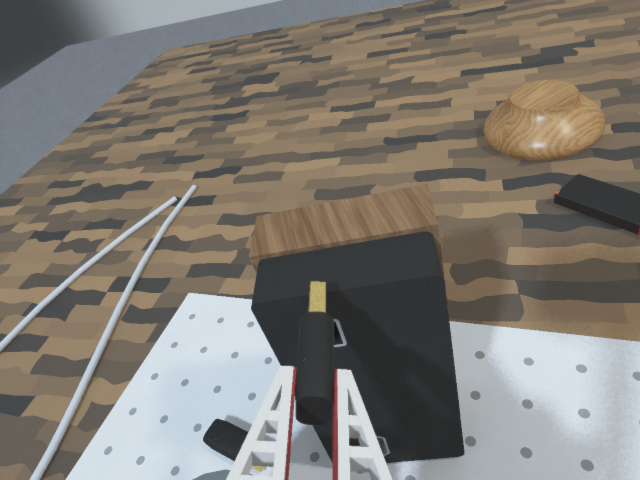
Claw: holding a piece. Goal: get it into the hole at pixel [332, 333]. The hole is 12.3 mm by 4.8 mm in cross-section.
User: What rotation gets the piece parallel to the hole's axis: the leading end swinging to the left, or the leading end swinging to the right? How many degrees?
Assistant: 0 degrees

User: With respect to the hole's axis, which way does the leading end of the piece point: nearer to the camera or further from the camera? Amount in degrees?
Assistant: 0 degrees

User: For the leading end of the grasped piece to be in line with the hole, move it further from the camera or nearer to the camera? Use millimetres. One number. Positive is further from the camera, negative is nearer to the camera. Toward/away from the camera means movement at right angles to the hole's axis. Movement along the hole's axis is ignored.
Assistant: 21.6

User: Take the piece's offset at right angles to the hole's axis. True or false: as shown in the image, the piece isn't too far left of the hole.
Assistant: False

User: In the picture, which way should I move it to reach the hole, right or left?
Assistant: right

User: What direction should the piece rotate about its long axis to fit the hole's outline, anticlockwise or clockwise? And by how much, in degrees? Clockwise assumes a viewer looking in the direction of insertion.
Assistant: 18 degrees anticlockwise

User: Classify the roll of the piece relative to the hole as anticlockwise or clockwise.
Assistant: Clockwise

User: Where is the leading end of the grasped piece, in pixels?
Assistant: [317, 294]

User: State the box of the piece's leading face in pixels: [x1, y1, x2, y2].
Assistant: [308, 280, 326, 308]

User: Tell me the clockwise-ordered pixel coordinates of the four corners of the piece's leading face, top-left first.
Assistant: [310, 280], [326, 281], [323, 308], [308, 307]

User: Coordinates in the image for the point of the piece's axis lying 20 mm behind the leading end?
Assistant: [315, 351]

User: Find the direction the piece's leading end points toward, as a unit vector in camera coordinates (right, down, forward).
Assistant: [0.02, -0.65, 0.76]

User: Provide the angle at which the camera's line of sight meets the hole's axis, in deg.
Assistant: 53

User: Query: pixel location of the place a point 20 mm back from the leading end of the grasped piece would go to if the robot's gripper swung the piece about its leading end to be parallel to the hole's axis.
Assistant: [315, 351]

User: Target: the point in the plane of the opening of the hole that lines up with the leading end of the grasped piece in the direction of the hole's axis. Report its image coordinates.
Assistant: [317, 289]

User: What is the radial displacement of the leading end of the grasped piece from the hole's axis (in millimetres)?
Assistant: 22.2
